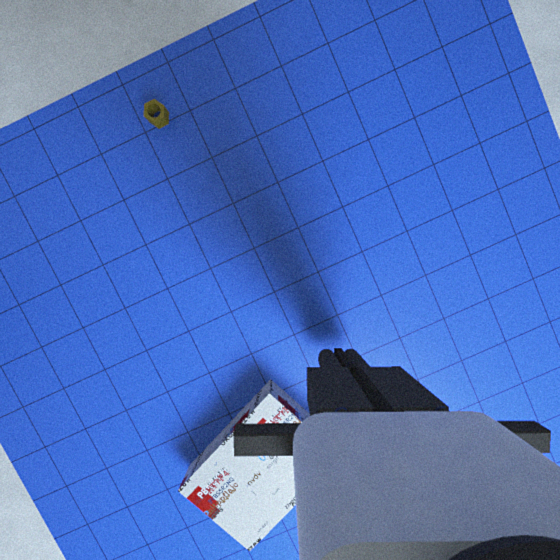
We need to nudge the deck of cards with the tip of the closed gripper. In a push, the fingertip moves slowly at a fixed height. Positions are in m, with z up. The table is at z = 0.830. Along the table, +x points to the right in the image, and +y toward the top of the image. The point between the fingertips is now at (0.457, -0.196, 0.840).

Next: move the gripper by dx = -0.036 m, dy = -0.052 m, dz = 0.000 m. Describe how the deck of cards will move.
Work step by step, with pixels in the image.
The push goes from (337, 357) to (283, 432).
In the image, it goes mostly down.
The center of mass is at (260, 462).
The push's line passes through the center of mass.
Pushing down, through the center of mass, slides it with almost no turn.
Answer: It slides along with almost no turn.
